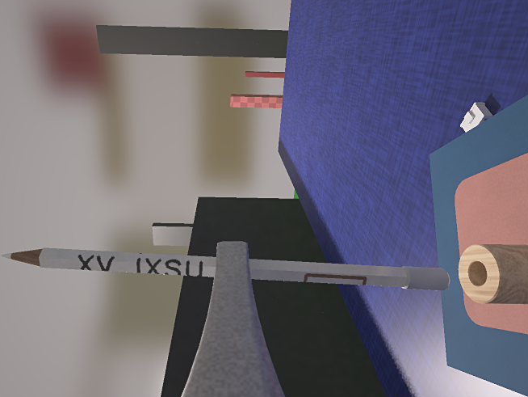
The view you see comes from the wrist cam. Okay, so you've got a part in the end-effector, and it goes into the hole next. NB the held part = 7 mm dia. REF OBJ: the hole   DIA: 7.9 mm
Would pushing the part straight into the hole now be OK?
Not yet. Tilt the part's rear end 2° down in the image, pivoting on its leading end. Shift the part 2 mm up in the image and 1 mm farther from the camera. Then push it straight in.
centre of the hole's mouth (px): [477, 273]
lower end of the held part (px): [444, 279]
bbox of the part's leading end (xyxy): [440, 271, 449, 287]
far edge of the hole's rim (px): [468, 273]
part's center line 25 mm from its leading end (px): [365, 275]
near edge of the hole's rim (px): [486, 273]
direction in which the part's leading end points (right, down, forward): [1.00, 0.06, 0.01]
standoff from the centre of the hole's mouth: 12 mm
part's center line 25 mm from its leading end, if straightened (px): [365, 278]
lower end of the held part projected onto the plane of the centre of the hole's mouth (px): [481, 280]
